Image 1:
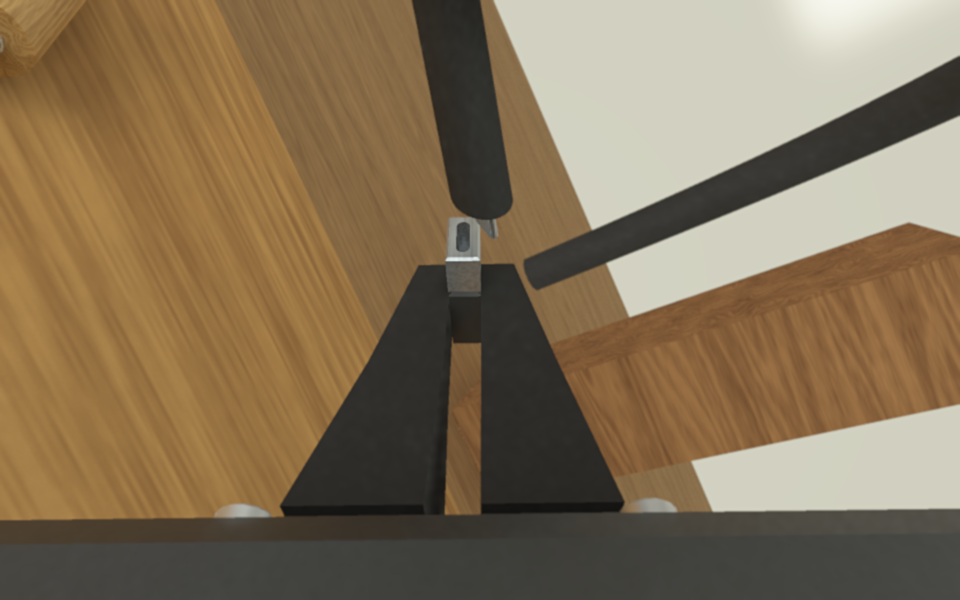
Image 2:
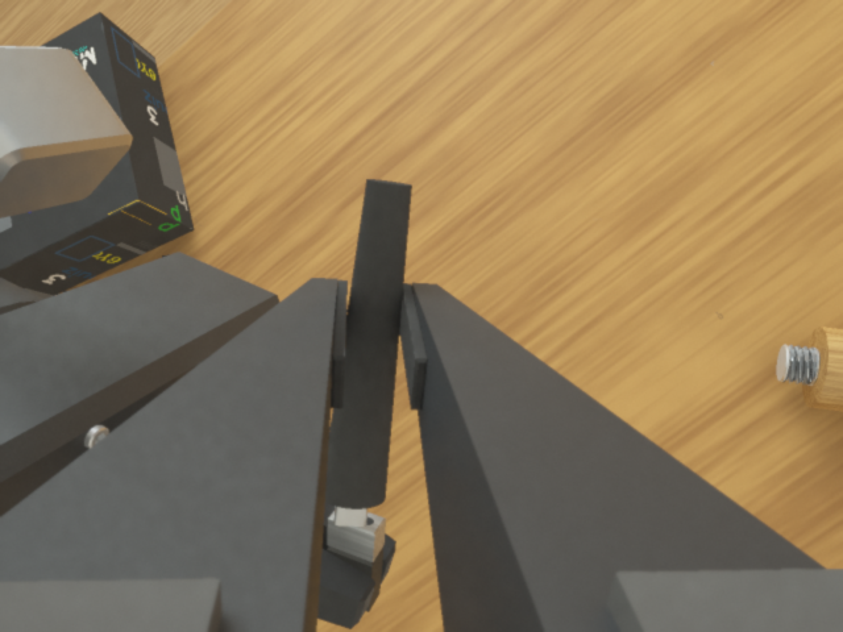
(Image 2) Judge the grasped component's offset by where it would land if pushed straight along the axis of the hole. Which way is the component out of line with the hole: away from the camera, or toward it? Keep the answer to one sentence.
It is out of line toward the camera.
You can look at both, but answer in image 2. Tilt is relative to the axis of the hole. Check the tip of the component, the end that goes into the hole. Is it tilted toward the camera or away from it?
Toward the camera
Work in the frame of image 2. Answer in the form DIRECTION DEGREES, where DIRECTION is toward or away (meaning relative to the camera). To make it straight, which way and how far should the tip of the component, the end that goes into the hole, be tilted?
away 7
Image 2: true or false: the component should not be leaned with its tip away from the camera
false
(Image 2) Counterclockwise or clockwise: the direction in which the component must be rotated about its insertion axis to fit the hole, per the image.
clockwise
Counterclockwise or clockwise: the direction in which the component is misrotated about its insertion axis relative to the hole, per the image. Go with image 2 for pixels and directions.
counterclockwise
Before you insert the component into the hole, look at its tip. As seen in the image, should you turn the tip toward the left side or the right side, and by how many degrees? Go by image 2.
The right side, 3 degrees
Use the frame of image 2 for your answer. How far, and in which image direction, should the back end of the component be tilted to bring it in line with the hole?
3° to the left
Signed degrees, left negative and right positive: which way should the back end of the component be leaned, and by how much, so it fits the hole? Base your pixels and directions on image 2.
-3°
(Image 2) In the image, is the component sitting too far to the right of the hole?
No
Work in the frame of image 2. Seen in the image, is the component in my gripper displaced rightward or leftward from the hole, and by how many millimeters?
Leftward, 1.4 mm
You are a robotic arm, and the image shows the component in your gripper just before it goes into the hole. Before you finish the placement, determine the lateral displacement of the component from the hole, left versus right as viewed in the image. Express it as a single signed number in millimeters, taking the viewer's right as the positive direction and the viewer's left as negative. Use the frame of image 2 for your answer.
-1.4 mm
